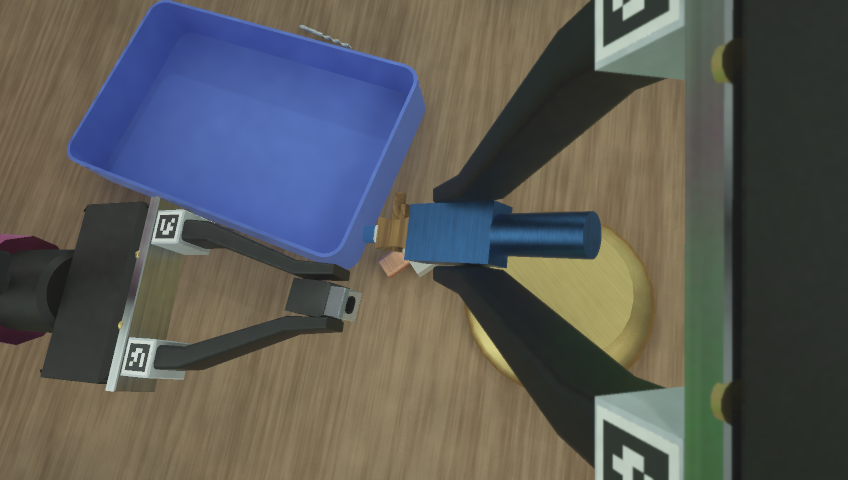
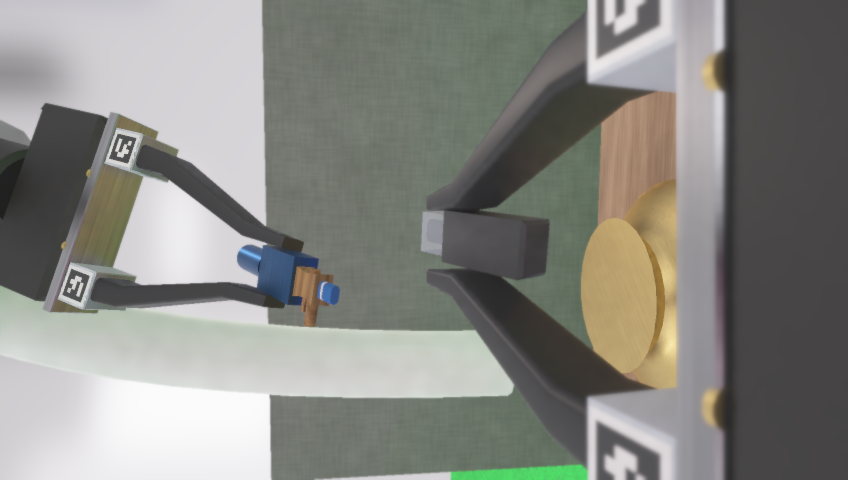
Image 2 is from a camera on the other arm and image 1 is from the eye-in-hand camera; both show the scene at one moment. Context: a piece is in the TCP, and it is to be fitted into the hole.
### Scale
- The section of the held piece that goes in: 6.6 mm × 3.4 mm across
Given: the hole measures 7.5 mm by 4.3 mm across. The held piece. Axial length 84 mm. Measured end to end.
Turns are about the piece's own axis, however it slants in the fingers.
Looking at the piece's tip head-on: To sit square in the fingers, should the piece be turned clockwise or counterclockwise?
Clockwise
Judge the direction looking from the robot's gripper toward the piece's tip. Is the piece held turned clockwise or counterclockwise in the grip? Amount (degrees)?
9.7° clockwise
